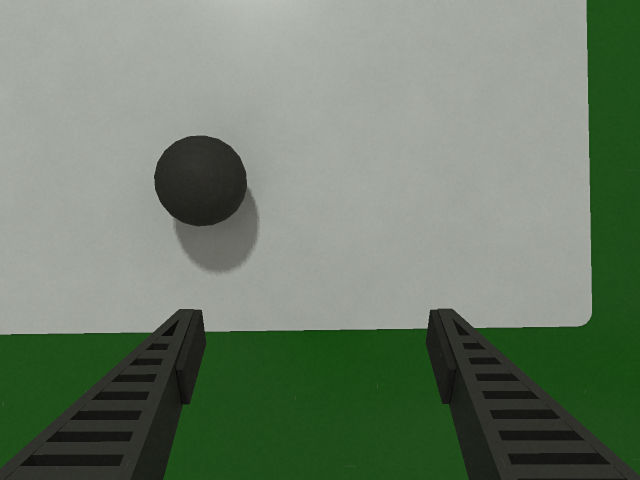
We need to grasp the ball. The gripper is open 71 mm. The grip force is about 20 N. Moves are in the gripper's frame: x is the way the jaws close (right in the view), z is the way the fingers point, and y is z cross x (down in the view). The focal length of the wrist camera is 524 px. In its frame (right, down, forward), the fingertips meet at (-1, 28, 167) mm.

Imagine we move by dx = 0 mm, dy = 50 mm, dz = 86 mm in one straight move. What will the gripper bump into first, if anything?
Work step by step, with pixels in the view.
Path of the gripper's tip: (316, 326) to (316, 296)
Height above the table: 134 mm to 35 mm
Nothing is in the way.
Answer: Nothing

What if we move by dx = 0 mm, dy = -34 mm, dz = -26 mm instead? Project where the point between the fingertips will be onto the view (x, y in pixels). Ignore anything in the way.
(316, 283)

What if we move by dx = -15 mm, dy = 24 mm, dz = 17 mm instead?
(275, 348)
